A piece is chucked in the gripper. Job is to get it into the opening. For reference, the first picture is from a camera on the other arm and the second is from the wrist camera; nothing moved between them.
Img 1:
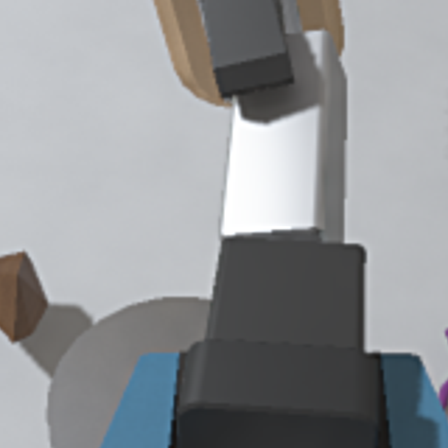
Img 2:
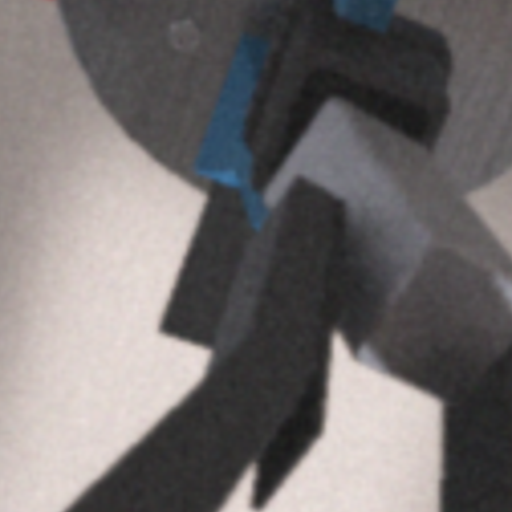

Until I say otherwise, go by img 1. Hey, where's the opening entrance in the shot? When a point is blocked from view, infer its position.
[292, 288]
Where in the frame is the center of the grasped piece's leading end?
[281, 259]
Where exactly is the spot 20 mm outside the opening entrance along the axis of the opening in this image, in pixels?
[302, 179]
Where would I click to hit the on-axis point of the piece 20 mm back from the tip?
[290, 126]
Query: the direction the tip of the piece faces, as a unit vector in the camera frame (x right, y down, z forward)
[-0.06, 0.79, -0.60]
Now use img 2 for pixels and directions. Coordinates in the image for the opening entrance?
[349, 145]
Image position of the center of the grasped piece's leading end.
[345, 174]
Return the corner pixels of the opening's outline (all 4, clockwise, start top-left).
[311, 62], [434, 110], [386, 224], [265, 181]
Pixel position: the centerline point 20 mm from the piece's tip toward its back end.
[407, 266]
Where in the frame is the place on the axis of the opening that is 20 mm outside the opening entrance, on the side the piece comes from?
[352, 210]
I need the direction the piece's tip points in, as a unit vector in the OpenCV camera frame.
[-0.34, -0.50, 0.80]
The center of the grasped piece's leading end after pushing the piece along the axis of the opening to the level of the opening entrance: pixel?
[345, 160]
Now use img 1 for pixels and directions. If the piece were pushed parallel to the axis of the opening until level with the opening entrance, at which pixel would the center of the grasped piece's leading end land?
[279, 286]
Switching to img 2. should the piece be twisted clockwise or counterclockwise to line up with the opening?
counterclockwise
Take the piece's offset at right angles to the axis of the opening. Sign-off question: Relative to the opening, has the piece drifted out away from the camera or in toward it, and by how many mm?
Out away from the camera, 2 mm
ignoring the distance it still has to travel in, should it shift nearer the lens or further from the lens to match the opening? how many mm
nearer the lens, 2 mm
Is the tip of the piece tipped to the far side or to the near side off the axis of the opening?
Near side
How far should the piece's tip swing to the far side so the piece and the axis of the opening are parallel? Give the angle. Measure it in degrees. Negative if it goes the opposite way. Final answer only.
8.1
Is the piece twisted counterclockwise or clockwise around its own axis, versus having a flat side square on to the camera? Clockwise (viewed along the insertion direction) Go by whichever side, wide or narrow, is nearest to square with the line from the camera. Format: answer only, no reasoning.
Counterclockwise
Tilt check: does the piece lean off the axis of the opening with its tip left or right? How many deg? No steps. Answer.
Left, 15.8°
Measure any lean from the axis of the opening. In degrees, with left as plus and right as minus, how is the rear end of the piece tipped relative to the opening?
-15.8°
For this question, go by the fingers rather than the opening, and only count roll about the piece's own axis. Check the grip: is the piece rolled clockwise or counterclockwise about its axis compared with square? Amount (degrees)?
Clockwise, 3.5°
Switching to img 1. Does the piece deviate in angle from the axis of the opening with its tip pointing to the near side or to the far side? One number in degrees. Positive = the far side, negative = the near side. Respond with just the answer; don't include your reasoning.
17.6
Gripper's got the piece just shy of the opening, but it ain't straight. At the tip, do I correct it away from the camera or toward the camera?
Toward
